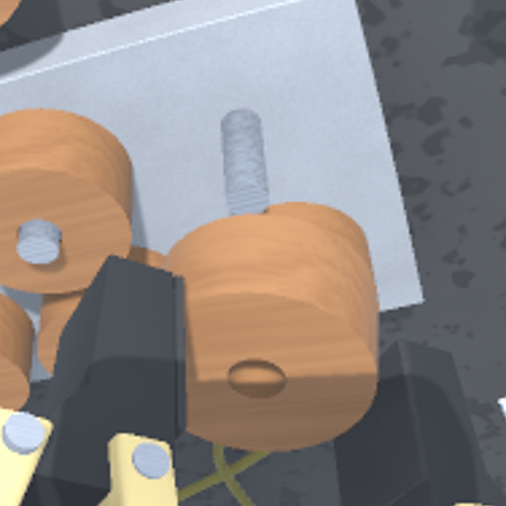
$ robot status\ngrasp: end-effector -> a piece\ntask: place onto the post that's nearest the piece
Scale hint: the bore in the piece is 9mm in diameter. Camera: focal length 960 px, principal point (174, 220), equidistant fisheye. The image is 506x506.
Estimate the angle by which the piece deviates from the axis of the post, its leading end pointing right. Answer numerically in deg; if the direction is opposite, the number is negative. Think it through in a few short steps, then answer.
Leading end at (266, 298)
10 mm back along its center line: (261, 343)
If it were straight, that would be at (270, 348)
The difference has a component of 9.4 px left
At about 6.46 px/mm, that's 9.4 / 6.46 = 1.5 mm
Its back end leans asin(1.5 / 10) = 9° that way, so its leading end points right
=> 9
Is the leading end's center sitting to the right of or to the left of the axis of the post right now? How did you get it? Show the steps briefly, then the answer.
Leading end at (266, 298), post at (247, 201)
Gap along the axis ≈ 25.1 mm
Pushed straight on, it lands at (256, 189)
Its miss has a component of 9.8 px right
Scale that way ≈ 5.54 px/mm
Offset = 9.8 / 5.54 = 1.8 mm
=> Right
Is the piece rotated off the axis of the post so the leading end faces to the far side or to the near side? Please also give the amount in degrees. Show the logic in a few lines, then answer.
If it were straight, the piece would be seen about 52° from end-on
It's seen about 45° from end-on
Its back end leans 52 - 45 = 7° to the near side, so its leading end points to the far side
=> Far side, 7°
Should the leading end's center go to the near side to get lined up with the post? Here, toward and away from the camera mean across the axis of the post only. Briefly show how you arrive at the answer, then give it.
Leading end at (266, 298), post at (247, 201)
Gap along the axis ≈ 25.1 mm
Pushed straight on, it lands at (256, 189)
Its miss has a component of 11.1 px to the near side
Scale that way ≈ 3.9 px/mm
Offset = 11.1 / 3.9 = 2.8 mm
=> No
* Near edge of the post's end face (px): (246, 185)
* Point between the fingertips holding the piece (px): (263, 346)
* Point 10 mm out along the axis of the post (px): (251, 242)
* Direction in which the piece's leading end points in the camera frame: [0.15, -0.64, 0.76]
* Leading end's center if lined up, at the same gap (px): (256, 310)
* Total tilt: 11°
